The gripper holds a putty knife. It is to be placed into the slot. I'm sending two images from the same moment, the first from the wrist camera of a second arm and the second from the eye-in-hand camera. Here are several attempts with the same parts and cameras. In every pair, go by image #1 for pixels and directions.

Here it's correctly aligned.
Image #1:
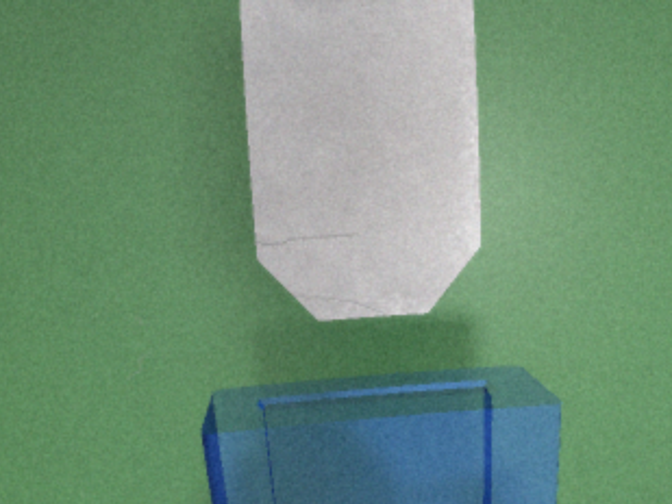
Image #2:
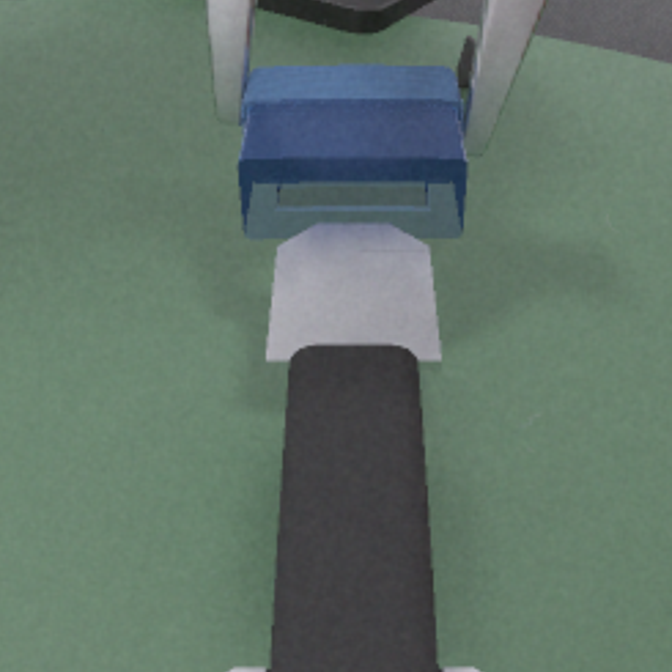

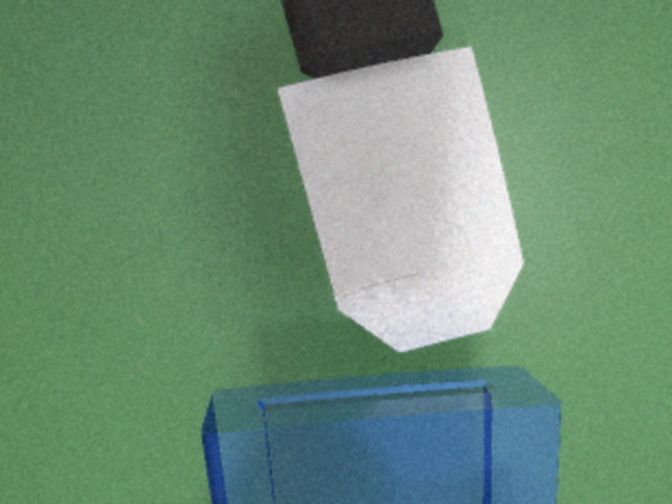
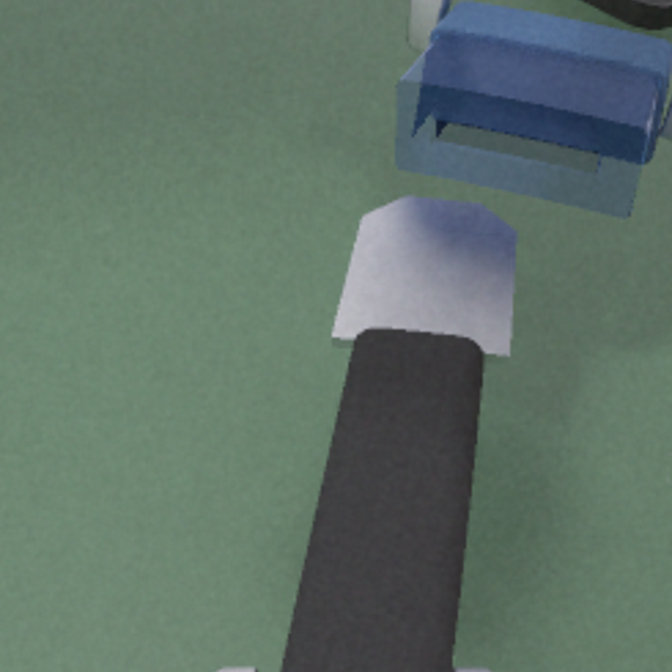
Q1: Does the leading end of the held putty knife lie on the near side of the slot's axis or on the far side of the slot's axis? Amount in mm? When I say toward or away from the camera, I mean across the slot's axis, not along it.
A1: Far side, 13.3 mm

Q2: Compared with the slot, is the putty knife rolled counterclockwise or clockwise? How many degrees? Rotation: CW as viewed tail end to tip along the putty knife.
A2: 0°

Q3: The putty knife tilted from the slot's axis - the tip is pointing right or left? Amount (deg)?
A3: Right, 12°

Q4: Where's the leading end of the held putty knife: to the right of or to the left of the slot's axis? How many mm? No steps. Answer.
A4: Right, 9.0 mm

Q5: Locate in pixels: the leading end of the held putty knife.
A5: [444, 339]

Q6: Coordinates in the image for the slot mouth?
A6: [377, 394]
